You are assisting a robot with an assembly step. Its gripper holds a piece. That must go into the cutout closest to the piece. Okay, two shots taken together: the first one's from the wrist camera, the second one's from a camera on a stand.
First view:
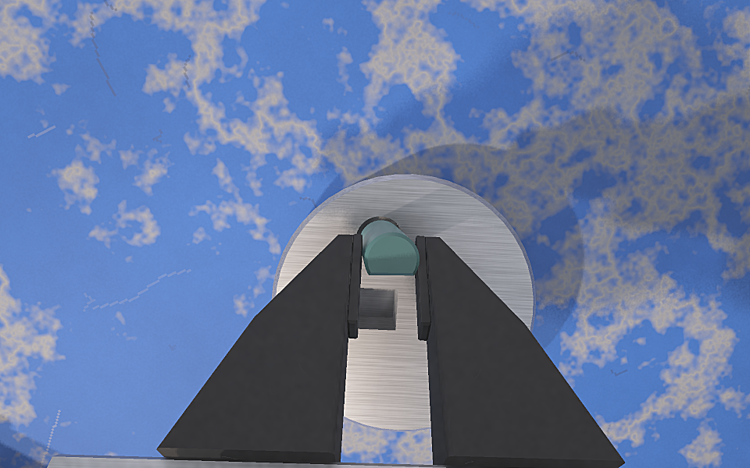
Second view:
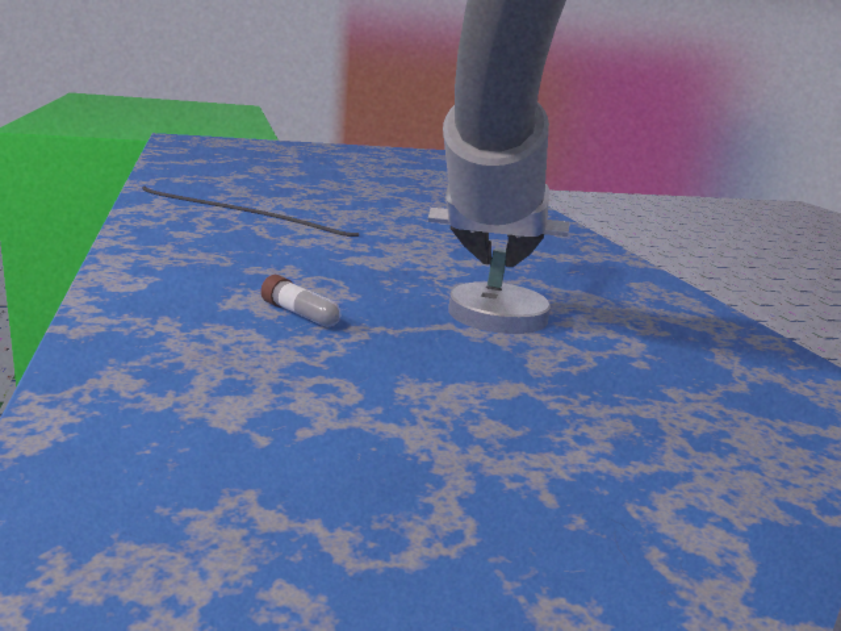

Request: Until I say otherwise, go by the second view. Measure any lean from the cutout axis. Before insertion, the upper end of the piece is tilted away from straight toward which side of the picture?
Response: Right
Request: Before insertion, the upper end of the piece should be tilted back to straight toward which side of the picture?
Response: Left
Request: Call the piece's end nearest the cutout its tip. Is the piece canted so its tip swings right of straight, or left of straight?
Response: Left
